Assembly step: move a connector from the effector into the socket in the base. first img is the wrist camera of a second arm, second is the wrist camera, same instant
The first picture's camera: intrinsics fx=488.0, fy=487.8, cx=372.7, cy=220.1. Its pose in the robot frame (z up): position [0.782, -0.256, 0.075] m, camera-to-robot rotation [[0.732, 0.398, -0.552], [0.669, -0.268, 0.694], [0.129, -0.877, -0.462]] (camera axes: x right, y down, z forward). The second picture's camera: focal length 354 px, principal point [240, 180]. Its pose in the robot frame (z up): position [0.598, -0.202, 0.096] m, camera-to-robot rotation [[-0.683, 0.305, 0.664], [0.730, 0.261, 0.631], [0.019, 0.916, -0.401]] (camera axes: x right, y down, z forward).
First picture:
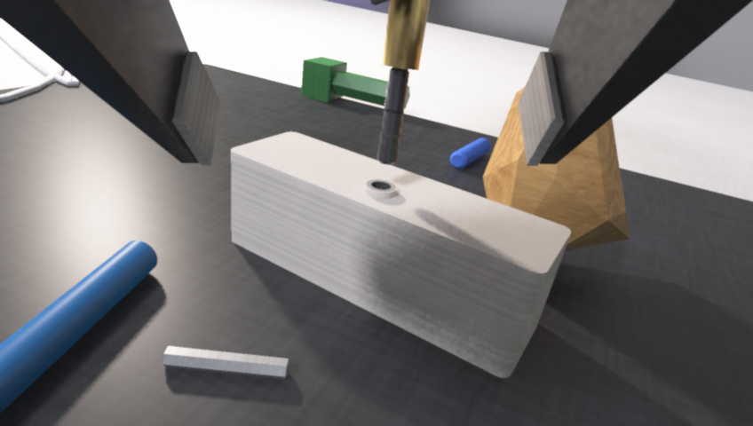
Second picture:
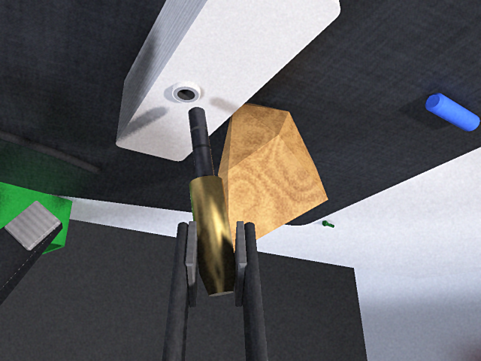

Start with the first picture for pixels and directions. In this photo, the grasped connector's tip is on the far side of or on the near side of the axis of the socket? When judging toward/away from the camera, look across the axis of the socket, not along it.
Far side

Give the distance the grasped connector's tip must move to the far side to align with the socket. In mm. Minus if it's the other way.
-4.0

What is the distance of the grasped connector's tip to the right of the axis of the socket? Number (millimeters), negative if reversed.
0.6

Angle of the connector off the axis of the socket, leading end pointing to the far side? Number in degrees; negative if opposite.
-8

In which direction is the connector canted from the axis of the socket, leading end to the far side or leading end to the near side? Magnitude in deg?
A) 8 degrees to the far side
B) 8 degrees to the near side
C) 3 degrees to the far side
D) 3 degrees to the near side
B
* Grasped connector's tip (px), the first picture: [386, 163]
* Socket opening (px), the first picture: [381, 185]
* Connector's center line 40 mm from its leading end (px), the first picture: [405, 33]
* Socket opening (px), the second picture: [186, 94]
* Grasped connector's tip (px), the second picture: [196, 110]
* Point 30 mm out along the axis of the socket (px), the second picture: [182, 165]
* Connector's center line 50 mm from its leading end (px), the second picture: [213, 239]
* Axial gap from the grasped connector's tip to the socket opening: 6.4 mm
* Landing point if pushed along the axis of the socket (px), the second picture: [196, 96]
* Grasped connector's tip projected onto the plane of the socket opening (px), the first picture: [383, 181]
